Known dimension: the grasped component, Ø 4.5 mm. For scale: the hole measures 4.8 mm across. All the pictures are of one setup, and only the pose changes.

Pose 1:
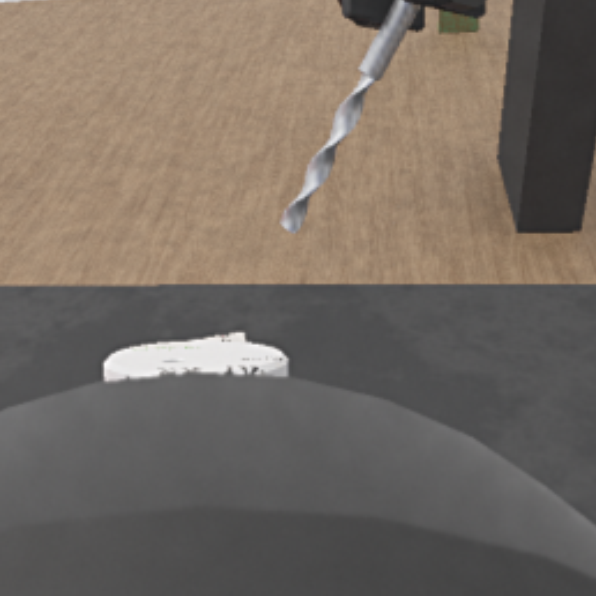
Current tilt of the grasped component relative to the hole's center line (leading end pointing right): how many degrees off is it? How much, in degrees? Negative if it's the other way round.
-26
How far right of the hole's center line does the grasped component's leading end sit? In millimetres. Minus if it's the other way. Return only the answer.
24.2
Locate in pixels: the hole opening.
[172, 360]
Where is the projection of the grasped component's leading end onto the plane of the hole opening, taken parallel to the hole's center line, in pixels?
[288, 359]
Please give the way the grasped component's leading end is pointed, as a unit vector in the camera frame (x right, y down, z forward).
[-0.41, 0.80, 0.45]

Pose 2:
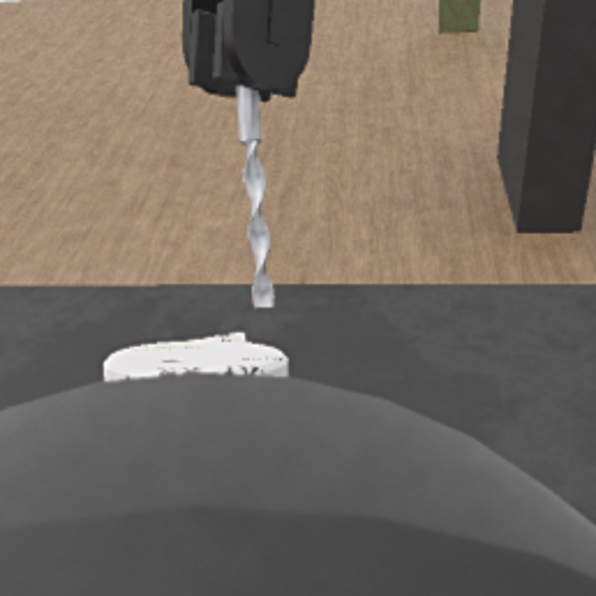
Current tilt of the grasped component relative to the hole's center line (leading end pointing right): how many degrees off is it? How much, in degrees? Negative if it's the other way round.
3
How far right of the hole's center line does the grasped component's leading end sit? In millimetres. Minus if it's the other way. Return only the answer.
19.0
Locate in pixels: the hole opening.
[172, 360]
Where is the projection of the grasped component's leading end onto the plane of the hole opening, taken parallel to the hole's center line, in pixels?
[264, 363]
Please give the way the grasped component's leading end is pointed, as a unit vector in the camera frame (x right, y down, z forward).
[0.08, 1.00, 0.04]

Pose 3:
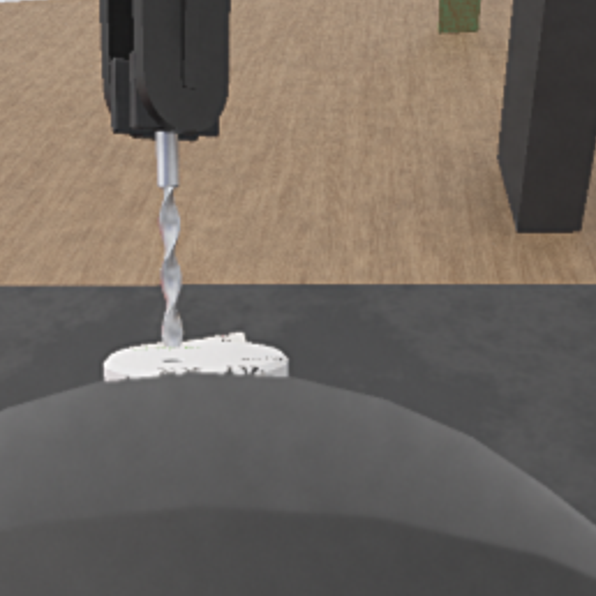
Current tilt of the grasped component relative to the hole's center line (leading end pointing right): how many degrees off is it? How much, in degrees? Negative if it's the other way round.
0
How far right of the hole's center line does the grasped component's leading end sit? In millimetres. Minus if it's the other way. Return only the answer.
0.1
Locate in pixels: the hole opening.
[172, 360]
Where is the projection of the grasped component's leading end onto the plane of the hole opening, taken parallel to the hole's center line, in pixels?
[173, 360]
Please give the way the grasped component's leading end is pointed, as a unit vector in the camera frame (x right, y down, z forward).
[0.02, 0.99, 0.16]

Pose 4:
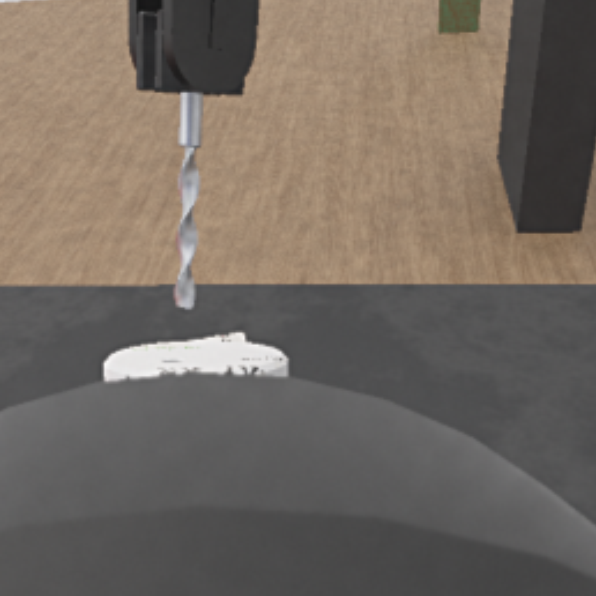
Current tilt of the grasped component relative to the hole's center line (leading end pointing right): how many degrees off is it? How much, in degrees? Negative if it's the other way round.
-3
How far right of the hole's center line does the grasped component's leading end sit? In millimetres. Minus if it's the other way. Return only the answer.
2.8
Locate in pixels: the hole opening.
[172, 360]
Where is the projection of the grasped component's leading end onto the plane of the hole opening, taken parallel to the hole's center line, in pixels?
[185, 358]
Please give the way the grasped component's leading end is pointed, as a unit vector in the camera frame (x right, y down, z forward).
[-0.04, 0.97, 0.24]

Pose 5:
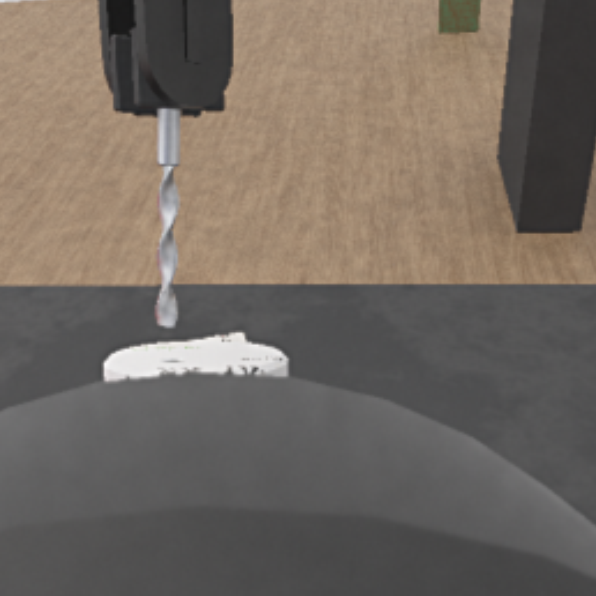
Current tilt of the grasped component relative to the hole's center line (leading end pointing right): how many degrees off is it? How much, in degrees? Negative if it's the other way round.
-2
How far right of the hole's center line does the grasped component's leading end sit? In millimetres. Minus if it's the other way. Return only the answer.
-1.1
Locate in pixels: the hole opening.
[172, 360]
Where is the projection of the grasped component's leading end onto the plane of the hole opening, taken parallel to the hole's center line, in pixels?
[167, 359]
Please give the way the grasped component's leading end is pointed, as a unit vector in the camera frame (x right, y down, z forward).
[-0.02, 0.98, 0.21]

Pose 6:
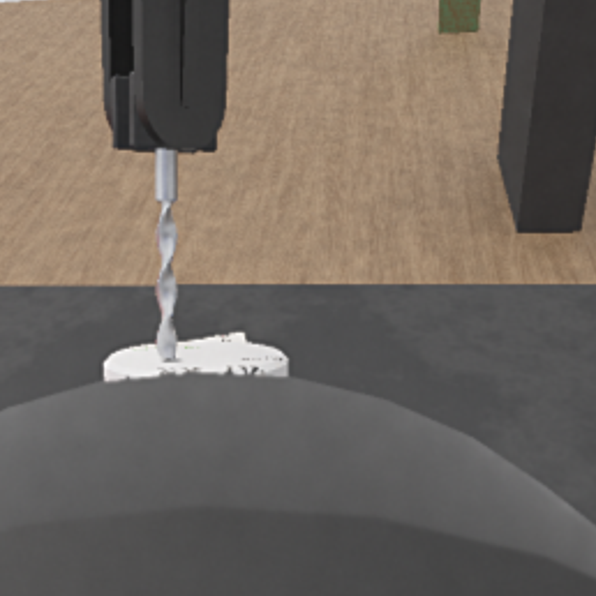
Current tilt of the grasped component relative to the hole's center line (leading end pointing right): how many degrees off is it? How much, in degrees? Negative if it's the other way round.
-2
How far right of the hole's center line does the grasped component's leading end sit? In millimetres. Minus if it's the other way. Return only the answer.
-1.2
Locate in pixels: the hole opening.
[172, 360]
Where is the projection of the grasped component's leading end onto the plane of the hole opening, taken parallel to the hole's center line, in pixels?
[166, 358]
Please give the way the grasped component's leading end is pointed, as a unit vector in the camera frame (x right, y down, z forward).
[-0.01, 0.99, 0.15]
